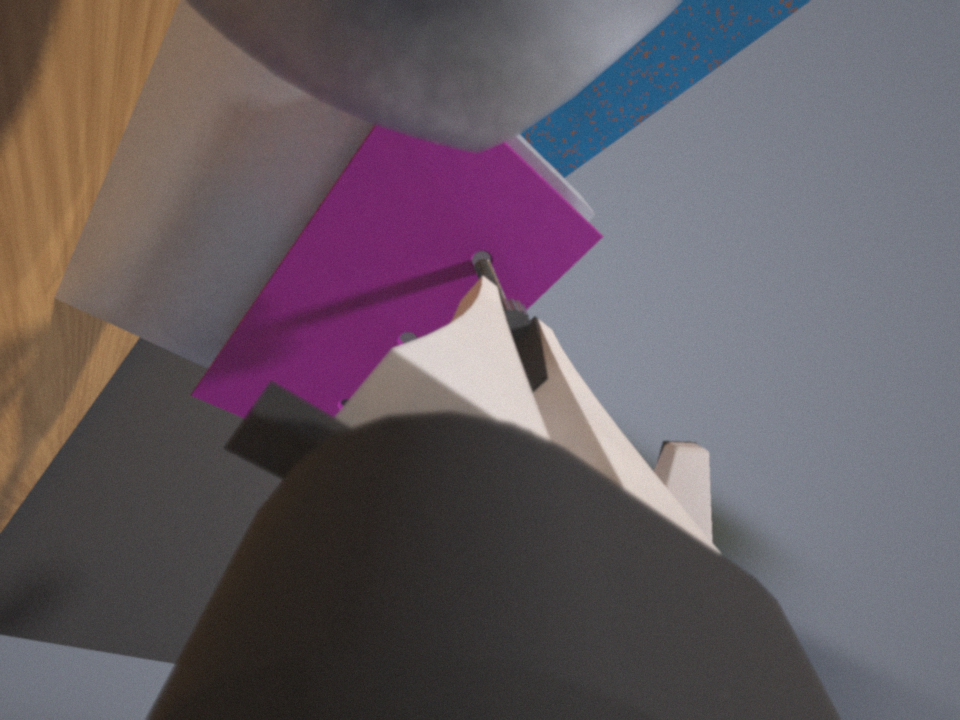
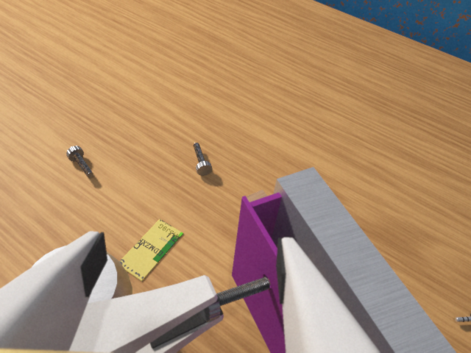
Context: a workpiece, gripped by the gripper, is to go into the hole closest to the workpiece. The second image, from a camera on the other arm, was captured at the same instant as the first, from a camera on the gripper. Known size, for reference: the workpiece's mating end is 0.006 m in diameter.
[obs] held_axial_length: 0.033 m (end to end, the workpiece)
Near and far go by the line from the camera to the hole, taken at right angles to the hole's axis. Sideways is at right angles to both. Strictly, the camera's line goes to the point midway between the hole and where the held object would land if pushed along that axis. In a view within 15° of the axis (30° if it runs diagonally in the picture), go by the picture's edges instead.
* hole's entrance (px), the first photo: [481, 260]
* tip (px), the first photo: [482, 265]
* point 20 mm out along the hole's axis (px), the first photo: [488, 290]
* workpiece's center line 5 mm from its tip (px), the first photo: [485, 273]
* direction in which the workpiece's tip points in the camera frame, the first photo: [-0.22, -0.70, 0.68]
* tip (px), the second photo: [266, 283]
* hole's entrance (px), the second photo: [266, 282]
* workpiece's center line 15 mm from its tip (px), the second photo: [239, 292]
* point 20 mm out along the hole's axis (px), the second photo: [228, 298]
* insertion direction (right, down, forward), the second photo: [0.90, -0.28, 0.33]
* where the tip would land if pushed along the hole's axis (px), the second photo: [268, 282]
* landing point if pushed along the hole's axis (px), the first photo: [482, 264]
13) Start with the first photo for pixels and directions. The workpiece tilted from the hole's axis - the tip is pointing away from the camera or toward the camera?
toward
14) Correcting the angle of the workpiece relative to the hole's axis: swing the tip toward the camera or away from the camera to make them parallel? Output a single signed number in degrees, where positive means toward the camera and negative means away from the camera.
-8
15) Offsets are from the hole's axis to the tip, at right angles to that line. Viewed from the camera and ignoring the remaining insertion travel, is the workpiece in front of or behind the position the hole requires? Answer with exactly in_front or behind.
behind
